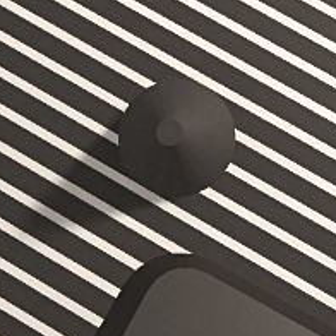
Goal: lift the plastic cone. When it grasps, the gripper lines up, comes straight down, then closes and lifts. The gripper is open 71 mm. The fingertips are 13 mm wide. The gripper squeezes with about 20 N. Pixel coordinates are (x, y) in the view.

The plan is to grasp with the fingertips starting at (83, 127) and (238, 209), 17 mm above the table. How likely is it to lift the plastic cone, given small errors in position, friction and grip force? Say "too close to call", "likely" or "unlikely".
too close to call
